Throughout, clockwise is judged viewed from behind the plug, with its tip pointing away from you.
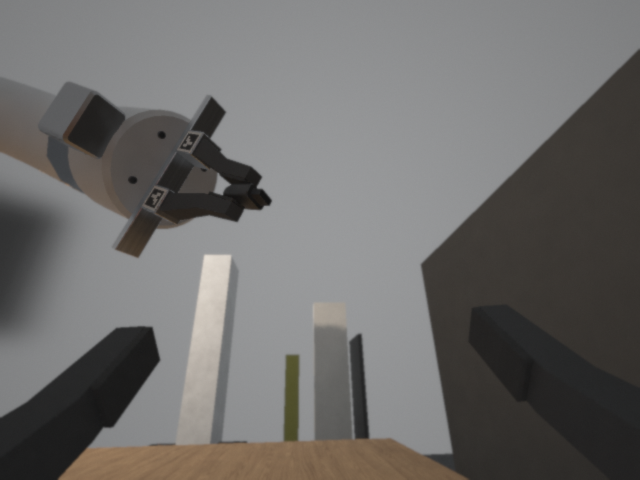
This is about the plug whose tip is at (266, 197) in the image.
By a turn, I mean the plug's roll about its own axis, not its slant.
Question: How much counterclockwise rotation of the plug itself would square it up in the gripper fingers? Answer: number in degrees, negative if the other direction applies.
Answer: -8
